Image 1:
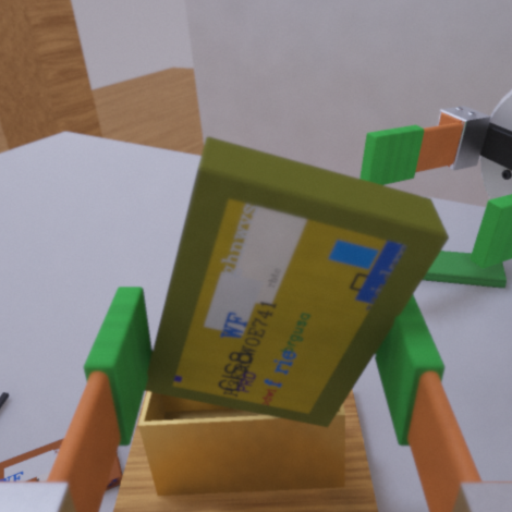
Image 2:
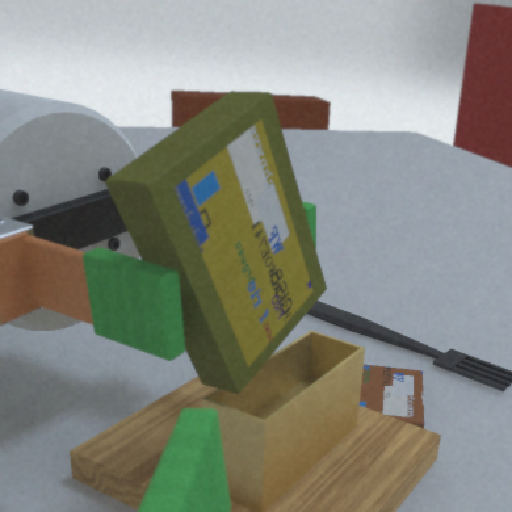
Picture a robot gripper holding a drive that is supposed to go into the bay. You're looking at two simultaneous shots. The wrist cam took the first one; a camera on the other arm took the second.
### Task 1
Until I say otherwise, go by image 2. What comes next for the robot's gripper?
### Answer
Swing the drive's back end 17 deg right and 14 deg away from the camera, pivoting on its bottom. Move the drive 7.8 mm right and 4.8 mm toward the camera. Then push it straight in.
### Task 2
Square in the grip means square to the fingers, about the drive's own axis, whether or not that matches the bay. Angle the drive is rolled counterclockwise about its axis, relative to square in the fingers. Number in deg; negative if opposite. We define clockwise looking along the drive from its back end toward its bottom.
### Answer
-1
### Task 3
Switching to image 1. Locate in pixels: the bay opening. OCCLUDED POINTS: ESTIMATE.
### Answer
x=242, y=390
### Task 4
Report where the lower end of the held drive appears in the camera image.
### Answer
x=239, y=388
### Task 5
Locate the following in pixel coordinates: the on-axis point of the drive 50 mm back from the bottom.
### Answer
x=294, y=258
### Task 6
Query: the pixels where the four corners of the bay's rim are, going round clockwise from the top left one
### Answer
x=156, y=372, x=331, y=363, x=340, y=411, x=143, y=421
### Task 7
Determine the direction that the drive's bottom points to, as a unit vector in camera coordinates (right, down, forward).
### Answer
[-0.28, 0.78, 0.56]
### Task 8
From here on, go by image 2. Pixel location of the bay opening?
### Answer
x=291, y=370
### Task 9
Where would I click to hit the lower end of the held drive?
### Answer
x=268, y=335
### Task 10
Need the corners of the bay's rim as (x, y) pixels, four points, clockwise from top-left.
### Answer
x=208, y=398, x=312, y=332, x=360, y=347, x=264, y=420
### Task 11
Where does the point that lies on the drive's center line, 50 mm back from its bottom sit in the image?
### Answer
x=218, y=201
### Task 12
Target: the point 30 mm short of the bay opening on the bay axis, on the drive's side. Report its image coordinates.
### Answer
x=295, y=285
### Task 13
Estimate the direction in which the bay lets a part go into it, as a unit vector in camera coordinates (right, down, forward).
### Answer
[-0.10, 0.90, 0.42]
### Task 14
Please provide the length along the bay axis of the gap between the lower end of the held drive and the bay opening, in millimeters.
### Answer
10.3 mm
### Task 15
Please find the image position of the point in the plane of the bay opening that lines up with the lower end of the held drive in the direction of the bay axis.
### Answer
x=267, y=362
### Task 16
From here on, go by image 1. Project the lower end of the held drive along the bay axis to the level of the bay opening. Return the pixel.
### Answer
x=242, y=414
